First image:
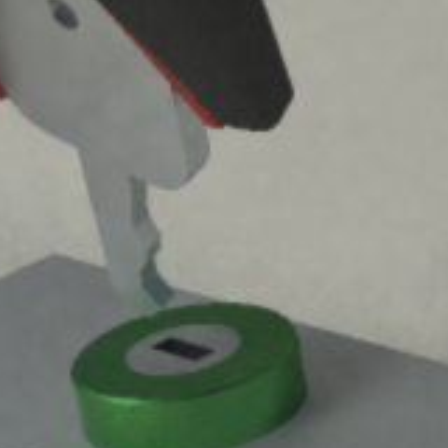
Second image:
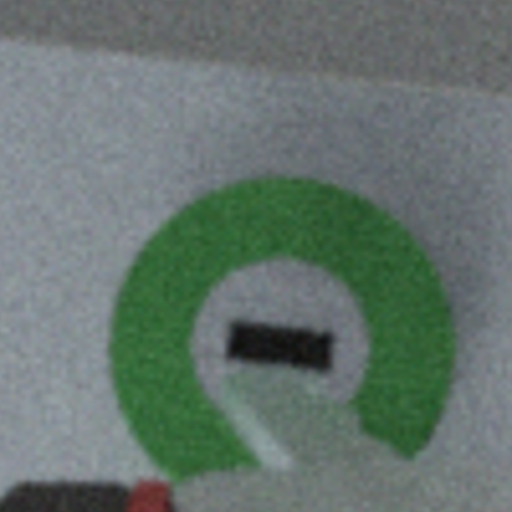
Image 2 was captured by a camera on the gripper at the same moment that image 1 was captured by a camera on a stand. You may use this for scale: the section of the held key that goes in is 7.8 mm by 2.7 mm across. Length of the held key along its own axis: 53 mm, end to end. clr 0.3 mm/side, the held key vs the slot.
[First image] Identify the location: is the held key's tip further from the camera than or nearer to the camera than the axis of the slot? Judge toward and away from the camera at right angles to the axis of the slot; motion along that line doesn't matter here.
nearer
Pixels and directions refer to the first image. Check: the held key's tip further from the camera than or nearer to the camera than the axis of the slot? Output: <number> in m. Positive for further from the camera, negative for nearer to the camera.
-0.0019
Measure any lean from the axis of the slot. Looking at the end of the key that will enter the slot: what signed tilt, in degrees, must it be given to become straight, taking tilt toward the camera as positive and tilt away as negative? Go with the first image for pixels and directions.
27°
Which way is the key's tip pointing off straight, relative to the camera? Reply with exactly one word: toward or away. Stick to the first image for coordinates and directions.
away
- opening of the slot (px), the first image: (183, 349)
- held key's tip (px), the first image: (149, 306)
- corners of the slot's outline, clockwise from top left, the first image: (149, 347), (170, 337), (216, 351), (195, 362)
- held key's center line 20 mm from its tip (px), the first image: (120, 189)
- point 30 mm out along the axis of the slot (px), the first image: (135, 108)
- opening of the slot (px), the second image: (280, 346)
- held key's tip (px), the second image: (265, 382)
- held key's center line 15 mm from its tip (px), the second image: (317, 440)
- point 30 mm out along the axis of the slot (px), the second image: (243, 303)
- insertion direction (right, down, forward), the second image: [0.03, 0.33, 0.94]
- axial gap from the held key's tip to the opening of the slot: 0.0069 m
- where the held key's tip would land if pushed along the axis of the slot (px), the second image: (272, 389)
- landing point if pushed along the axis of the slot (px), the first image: (160, 360)
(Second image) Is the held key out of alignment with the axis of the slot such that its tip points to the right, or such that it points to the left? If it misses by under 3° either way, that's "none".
left
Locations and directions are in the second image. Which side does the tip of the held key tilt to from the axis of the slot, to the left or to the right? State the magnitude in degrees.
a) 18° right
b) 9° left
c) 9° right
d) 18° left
d
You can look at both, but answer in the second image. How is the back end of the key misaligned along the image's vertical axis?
Tilted down
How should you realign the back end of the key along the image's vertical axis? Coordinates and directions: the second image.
Tilt it up
